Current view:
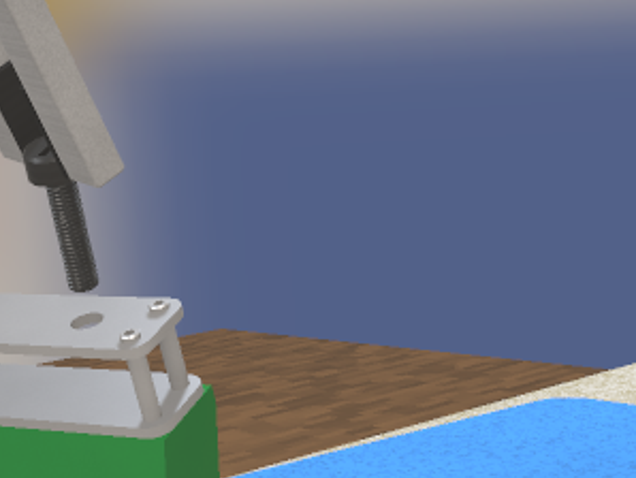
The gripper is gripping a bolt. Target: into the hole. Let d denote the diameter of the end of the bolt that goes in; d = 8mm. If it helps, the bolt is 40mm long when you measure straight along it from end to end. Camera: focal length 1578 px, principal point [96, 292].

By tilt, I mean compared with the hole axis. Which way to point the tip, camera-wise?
Toward the camera.
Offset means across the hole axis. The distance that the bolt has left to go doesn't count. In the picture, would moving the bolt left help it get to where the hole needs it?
Yes
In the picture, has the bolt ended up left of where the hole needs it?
No
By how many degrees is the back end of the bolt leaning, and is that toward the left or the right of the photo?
3°, toward the right.
